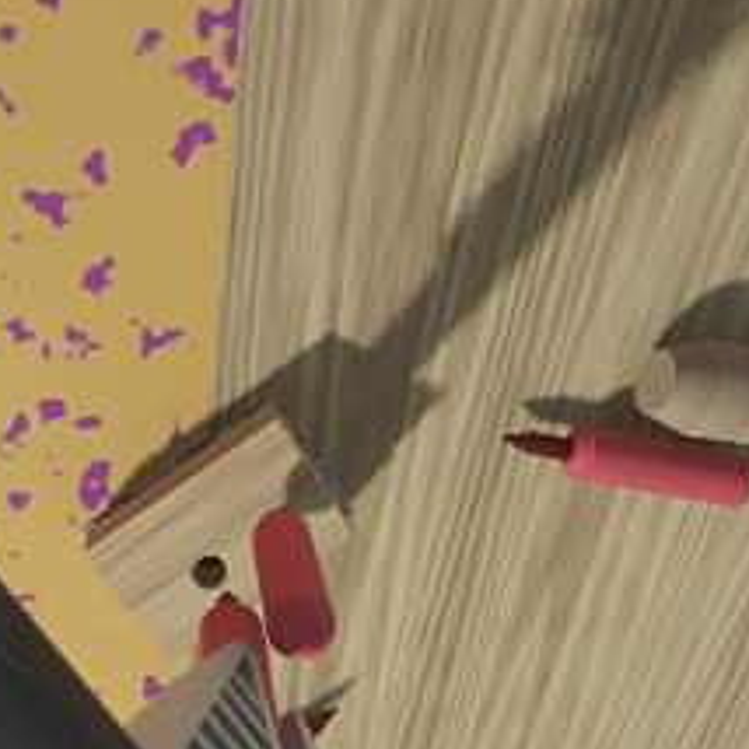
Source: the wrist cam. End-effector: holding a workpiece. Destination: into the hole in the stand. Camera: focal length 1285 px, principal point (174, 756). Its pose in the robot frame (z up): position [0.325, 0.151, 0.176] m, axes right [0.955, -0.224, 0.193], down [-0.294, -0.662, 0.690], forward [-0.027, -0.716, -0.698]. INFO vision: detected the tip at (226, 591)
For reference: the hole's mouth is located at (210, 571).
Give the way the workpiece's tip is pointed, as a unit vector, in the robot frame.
[0.11, -0.30, -0.95]

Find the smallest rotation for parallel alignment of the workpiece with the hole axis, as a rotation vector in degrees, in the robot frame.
[0, 0, 0]

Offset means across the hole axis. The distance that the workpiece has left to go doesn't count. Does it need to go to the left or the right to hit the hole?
left

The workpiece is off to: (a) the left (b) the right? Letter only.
b

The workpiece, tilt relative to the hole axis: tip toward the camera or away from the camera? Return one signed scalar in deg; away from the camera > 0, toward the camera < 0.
-0.3

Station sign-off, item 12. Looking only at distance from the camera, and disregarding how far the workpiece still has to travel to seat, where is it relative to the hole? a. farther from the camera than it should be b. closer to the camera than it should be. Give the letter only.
b

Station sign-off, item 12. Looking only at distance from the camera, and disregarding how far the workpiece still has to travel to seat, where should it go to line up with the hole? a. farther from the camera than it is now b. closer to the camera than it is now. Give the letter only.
a

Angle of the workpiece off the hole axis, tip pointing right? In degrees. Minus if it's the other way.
-0.2

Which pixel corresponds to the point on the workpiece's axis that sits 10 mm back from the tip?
(229, 617)

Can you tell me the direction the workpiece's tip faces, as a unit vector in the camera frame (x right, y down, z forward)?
[-0.01, -0.49, 0.87]

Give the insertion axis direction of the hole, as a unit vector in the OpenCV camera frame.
[0.00, -0.48, 0.88]

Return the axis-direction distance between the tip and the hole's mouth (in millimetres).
14

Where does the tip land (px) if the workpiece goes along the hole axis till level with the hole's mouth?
(223, 558)

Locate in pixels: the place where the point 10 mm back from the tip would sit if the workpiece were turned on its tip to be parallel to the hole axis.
(228, 617)
